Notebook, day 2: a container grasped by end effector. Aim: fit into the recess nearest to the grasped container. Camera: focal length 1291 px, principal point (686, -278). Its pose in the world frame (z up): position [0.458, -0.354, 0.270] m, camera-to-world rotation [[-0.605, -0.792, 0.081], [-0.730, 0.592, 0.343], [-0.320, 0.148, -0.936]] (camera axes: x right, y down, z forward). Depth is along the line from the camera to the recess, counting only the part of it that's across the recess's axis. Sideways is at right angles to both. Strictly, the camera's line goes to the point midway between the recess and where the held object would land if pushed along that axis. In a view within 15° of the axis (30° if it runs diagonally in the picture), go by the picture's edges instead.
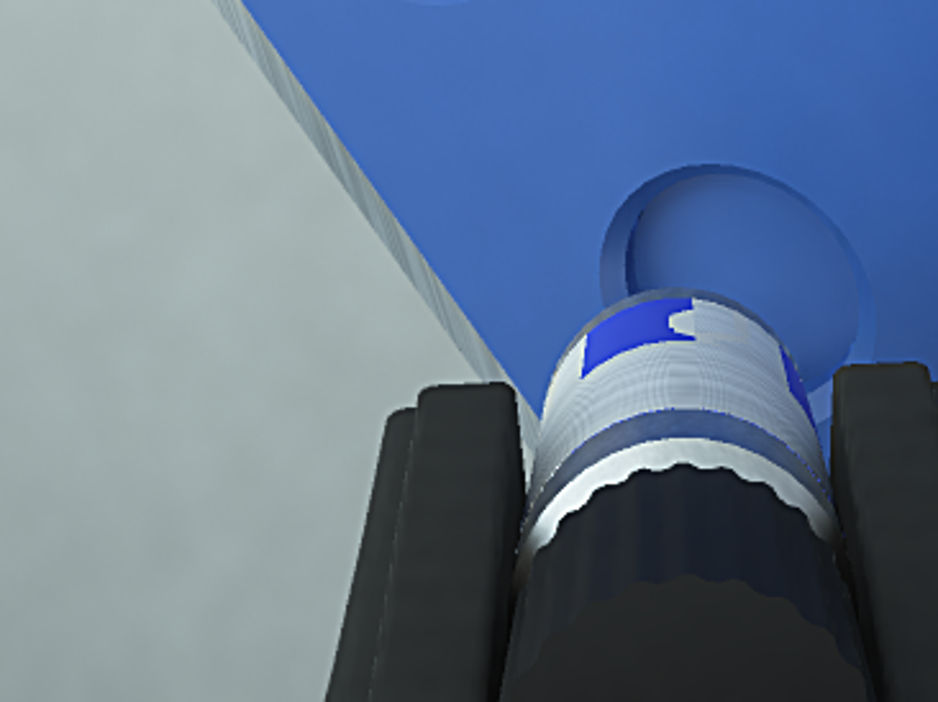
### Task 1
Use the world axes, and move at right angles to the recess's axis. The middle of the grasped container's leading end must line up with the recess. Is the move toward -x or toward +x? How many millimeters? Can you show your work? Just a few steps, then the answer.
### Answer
Move to the right ≈ 0.0 mm, along [-0.89, -0.45, 0.00]
Move further from the camera ≈ 0.0 mm, along [-0.45, 0.89, 0.00]
x: 0.0 × -0.89 + 0.0 × -0.45 = 0.0 mm
Answer: 0.0 mm
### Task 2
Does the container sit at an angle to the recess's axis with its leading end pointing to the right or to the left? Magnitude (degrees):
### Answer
12° left
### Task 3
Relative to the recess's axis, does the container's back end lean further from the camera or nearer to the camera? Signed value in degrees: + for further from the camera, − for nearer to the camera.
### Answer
-21
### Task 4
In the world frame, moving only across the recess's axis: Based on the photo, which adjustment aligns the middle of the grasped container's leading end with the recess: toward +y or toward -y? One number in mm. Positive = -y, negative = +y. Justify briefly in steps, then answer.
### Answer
Move to the right ≈ 0.0 mm, along [-0.89, -0.45, 0.00]
Move further from the camera ≈ 0.0 mm, along [-0.45, 0.89, 0.00]
y: 0.0 × -0.45 + 0.0 × 0.89 = 0.0 mm
Answer: 0.0
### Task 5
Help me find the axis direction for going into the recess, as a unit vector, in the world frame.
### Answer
[0.00, 0.00, -1.00]
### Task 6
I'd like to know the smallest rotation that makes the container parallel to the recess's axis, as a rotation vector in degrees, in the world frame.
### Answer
[-24, 2, 0]
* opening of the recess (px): (732, 300)
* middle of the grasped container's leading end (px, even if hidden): (675, 413)
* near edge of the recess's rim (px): (781, 203)
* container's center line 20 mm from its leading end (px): (680, 544)
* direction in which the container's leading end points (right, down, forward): [-0.02, 0.07, 1.00]
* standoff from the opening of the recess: 17.0 mm
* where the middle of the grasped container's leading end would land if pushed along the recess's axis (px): (732, 300)
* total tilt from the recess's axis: 24°
